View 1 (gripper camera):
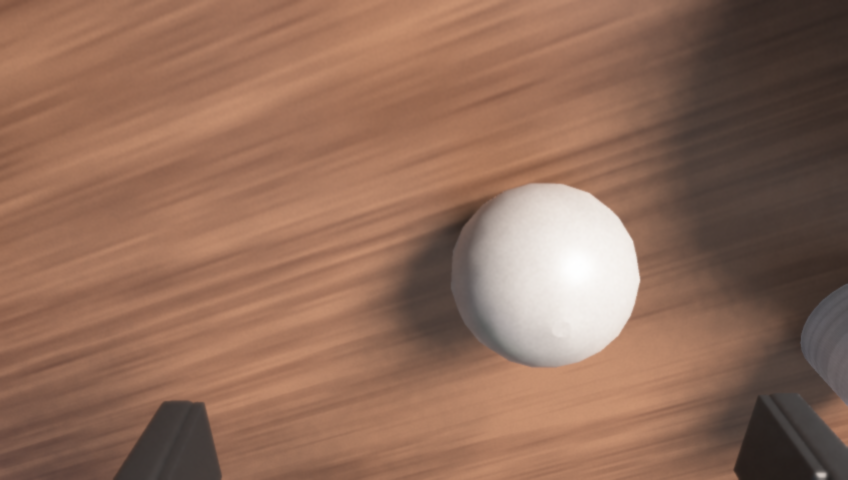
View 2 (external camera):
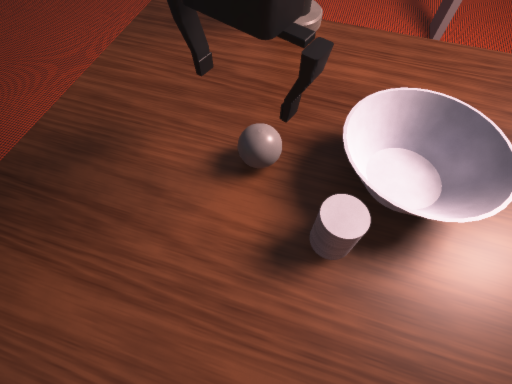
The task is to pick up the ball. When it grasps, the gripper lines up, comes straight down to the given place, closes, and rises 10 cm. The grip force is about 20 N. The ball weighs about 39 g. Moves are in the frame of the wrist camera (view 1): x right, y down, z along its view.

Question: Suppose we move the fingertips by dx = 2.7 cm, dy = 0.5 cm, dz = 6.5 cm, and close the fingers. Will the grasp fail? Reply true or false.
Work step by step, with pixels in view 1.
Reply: Open fingertips: [387, 380] and [715, 376]
Their height above the table: 3.1 cm
Way in: clear.
The fingers overlap it by 0.5 cm from their tips.
They only catch its edge, so the first finger pushes it aside.
Answer: true
